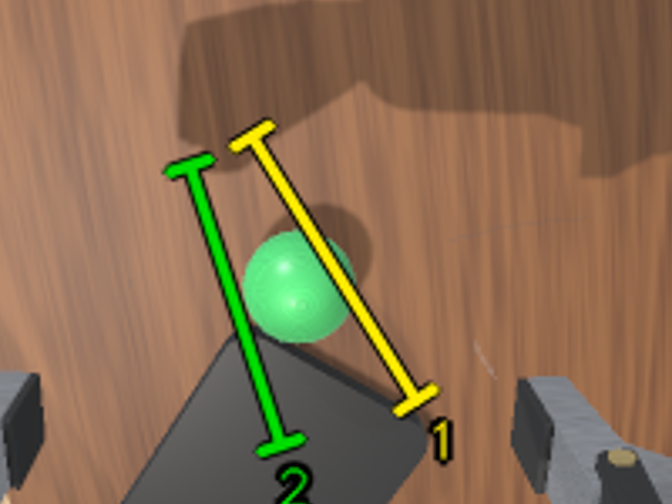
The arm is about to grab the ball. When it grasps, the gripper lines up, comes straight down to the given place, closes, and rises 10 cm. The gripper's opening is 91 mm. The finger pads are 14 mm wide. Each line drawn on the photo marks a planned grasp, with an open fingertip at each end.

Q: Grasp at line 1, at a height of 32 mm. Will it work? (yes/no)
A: no
